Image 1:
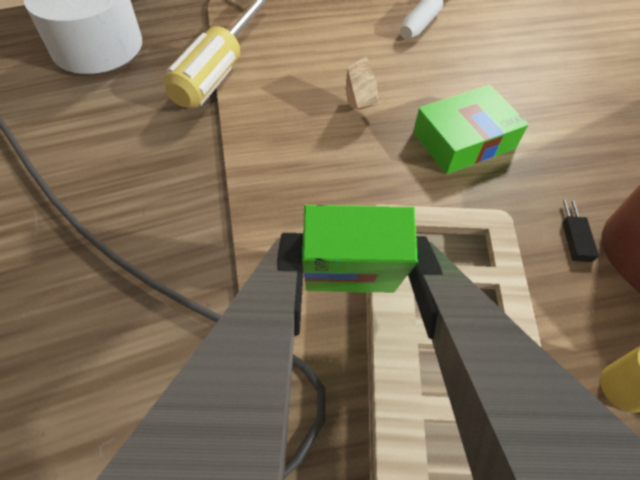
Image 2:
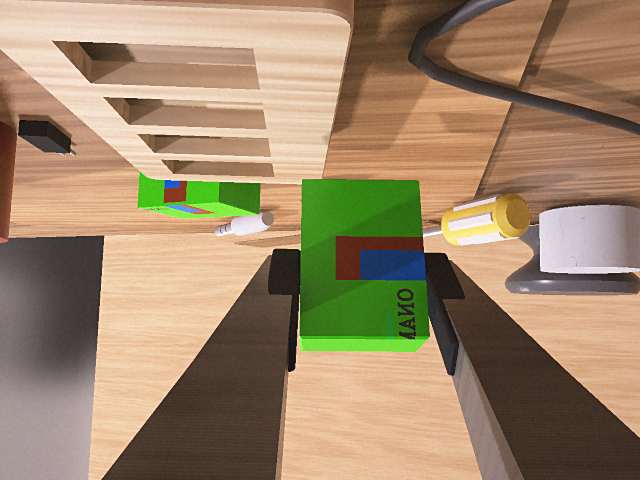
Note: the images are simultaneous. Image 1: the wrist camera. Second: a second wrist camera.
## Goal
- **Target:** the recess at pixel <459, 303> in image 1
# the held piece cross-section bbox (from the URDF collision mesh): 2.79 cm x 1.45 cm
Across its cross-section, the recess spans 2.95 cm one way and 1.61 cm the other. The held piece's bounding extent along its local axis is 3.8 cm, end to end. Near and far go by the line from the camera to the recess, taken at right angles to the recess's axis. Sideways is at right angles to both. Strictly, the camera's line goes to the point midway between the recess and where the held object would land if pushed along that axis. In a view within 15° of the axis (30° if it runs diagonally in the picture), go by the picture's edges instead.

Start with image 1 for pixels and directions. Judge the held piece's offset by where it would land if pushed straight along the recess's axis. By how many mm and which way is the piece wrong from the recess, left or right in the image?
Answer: 36 mm left
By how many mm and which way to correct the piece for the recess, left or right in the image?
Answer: 36 mm right
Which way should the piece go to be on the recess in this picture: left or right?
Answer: right
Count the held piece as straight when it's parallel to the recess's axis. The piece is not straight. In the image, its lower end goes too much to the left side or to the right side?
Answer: left
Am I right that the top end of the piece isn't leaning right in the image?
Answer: No
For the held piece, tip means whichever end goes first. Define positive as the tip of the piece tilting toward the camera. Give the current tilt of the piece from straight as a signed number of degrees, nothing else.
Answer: -14.5
